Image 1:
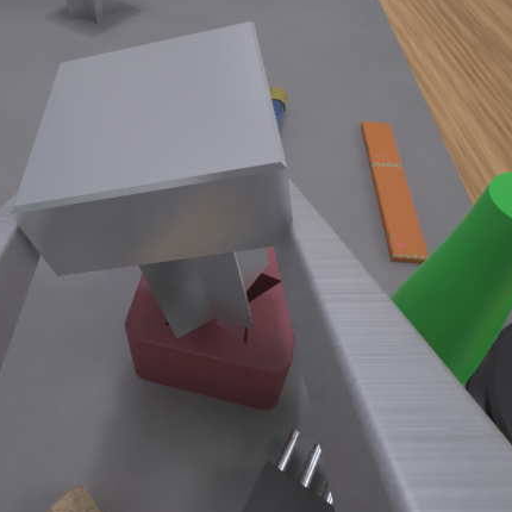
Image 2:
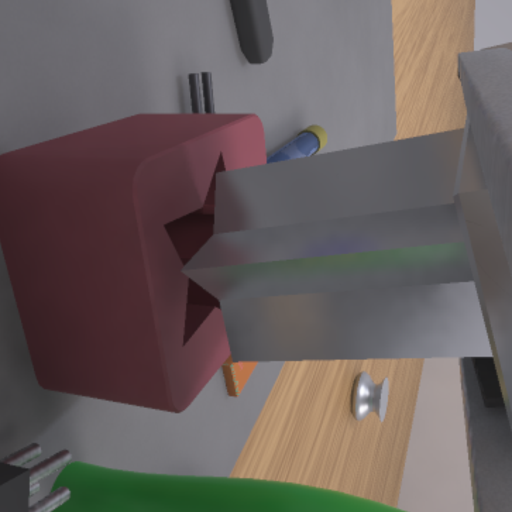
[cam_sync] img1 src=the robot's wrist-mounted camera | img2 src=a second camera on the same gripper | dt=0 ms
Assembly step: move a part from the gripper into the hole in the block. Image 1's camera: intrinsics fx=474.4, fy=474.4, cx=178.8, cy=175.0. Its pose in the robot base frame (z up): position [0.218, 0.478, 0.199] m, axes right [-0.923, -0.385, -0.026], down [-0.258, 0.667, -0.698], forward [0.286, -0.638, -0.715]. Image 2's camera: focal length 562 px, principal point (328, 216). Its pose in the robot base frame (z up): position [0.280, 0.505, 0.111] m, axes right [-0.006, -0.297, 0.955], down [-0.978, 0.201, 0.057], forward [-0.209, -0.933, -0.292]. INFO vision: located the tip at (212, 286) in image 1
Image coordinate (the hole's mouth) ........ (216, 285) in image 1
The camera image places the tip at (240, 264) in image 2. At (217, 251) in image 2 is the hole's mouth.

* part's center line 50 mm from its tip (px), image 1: (177, 188)
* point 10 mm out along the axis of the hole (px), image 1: (217, 270)
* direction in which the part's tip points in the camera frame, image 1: [0.23, 0.69, 0.69]
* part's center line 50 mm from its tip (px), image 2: (469, 241)
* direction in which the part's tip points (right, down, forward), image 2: [-0.91, 0.12, 0.39]
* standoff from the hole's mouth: 9.2 mm
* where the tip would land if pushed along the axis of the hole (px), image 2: (204, 261)
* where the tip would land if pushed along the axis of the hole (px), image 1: (211, 300)

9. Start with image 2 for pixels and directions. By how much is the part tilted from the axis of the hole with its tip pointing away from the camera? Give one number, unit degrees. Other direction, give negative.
+7

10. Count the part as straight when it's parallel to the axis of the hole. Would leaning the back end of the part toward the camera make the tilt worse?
Yes

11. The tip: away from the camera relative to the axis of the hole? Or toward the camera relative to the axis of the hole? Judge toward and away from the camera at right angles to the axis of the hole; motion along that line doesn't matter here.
toward

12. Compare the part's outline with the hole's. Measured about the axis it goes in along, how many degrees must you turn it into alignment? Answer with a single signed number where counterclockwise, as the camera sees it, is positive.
-15 degrees

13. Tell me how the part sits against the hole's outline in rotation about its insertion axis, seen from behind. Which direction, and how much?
Counterclockwise, 15 degrees

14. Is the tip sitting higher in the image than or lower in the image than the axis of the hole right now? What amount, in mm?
lower, 2.5 mm

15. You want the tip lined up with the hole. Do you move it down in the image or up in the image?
up

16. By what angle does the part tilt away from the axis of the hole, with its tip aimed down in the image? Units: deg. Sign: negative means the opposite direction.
+9

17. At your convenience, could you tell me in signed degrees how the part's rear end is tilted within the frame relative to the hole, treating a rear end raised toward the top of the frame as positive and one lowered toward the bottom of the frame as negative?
+9°

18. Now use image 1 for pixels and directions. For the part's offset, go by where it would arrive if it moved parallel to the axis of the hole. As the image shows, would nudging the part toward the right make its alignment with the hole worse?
No

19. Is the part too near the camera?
Yes

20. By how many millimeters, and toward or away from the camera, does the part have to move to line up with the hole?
6.3 mm away from the camera.
